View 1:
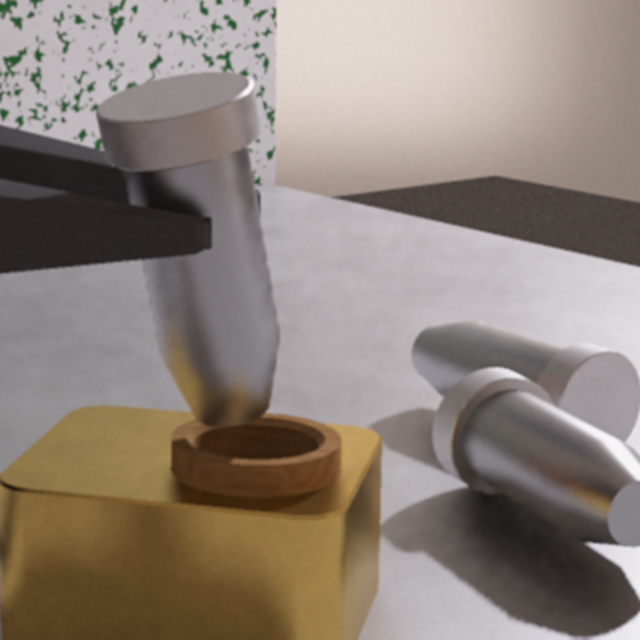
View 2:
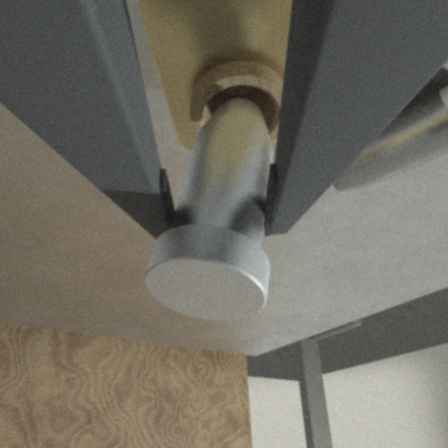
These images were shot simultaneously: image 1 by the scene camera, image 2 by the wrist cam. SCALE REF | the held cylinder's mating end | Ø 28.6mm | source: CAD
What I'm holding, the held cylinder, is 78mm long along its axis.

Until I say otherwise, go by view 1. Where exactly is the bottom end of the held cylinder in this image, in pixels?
(232, 409)

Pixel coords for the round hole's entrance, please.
(255, 437)

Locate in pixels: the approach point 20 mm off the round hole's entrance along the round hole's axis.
(256, 355)

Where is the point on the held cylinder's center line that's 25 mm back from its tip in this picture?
(214, 312)

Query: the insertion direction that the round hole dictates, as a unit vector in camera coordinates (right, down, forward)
[0.01, 0.98, 0.22]

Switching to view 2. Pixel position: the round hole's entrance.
(239, 118)

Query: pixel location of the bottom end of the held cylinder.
(239, 119)

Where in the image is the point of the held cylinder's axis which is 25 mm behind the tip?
(230, 165)

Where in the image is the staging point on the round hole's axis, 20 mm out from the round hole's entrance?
(242, 157)

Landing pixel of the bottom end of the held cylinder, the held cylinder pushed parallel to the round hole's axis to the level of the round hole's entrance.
(238, 107)

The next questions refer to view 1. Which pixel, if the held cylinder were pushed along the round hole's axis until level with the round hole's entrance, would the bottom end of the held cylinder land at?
(232, 435)

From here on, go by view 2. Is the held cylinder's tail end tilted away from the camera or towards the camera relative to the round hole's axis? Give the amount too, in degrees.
8 degrees towards

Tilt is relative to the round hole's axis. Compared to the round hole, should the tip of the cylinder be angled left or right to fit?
Left.

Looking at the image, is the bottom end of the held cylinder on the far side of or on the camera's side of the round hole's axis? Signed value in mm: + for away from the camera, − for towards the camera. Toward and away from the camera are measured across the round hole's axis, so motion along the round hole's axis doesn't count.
-6

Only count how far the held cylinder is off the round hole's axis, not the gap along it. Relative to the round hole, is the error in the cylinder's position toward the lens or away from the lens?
Toward the lens

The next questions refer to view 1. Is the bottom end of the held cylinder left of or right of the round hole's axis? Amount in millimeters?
6 mm left
